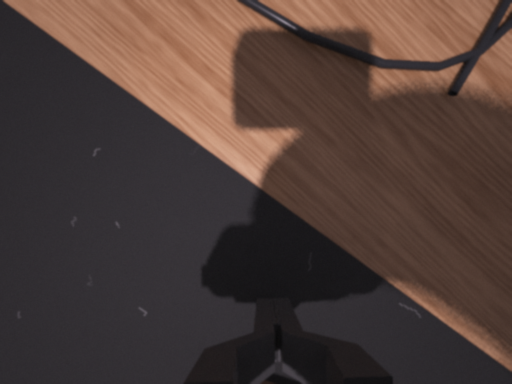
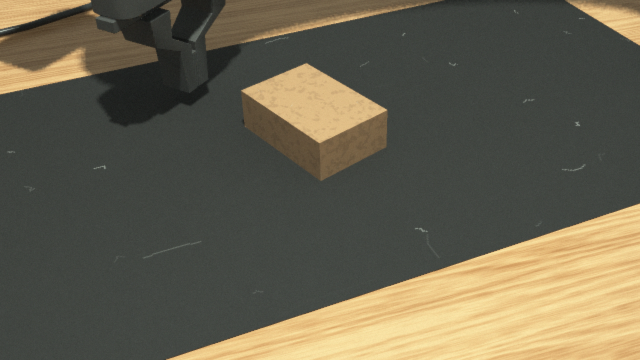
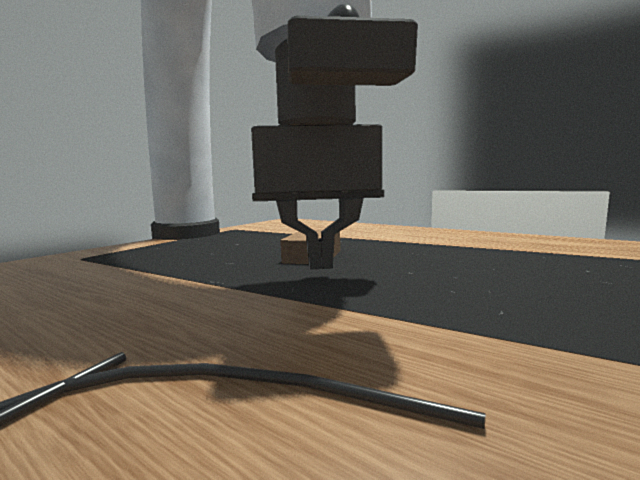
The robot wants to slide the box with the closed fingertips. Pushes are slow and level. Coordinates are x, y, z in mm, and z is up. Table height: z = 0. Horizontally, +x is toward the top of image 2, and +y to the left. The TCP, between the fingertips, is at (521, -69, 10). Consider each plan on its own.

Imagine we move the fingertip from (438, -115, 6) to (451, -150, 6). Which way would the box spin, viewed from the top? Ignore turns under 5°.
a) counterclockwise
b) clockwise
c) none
a

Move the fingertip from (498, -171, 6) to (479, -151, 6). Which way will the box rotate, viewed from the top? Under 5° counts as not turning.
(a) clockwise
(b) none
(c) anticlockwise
a

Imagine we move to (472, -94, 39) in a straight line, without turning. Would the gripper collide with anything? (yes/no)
no

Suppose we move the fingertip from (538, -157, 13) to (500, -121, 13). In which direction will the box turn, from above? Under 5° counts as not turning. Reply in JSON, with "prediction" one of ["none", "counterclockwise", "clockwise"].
{"prediction": "counterclockwise"}

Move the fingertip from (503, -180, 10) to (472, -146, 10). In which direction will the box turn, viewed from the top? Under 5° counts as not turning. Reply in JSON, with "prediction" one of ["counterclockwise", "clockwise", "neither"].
{"prediction": "clockwise"}

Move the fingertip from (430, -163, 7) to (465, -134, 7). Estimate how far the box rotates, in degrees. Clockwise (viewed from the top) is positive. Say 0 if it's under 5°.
14

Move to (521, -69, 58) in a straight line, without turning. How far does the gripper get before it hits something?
All the way

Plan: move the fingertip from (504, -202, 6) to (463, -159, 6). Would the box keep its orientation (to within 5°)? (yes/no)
no

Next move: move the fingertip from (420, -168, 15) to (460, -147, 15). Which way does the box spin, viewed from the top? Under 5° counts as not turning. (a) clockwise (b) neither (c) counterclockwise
b

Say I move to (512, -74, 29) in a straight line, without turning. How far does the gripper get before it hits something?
All the way
